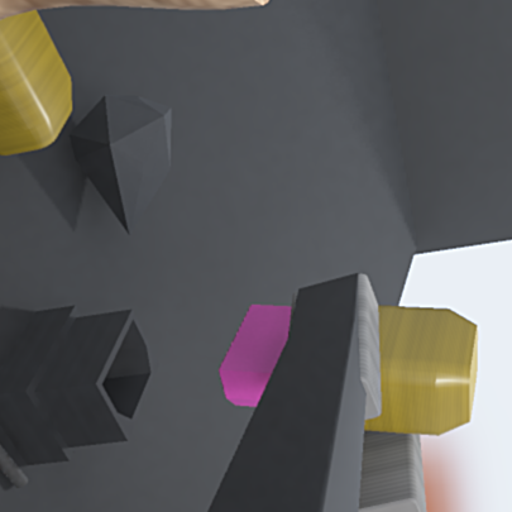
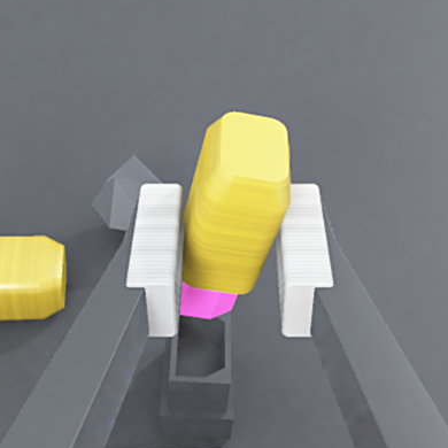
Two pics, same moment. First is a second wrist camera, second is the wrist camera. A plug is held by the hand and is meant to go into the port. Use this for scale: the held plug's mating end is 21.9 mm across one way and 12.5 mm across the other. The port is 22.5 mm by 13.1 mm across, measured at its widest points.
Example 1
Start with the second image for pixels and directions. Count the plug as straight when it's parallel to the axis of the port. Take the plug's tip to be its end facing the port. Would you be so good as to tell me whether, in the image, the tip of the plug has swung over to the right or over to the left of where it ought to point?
It has swung 8° over to the left.
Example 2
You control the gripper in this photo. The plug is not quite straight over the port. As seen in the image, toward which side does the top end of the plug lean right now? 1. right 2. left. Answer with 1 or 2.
1
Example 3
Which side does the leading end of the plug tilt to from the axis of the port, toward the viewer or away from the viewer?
away
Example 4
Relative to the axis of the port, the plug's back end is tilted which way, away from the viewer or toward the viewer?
toward
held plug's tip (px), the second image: (207, 281)
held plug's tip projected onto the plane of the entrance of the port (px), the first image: (129, 373)
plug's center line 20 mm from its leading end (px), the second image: (223, 233)
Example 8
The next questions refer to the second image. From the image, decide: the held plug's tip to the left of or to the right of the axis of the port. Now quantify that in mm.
0.1 mm left
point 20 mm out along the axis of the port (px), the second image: (206, 295)
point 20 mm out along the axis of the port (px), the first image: (216, 361)
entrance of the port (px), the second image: (201, 343)
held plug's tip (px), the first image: (240, 358)
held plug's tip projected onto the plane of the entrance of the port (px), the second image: (201, 343)
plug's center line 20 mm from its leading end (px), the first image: (331, 364)
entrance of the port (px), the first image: (130, 373)
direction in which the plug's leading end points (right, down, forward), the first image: [-0.98, -0.06, 0.21]
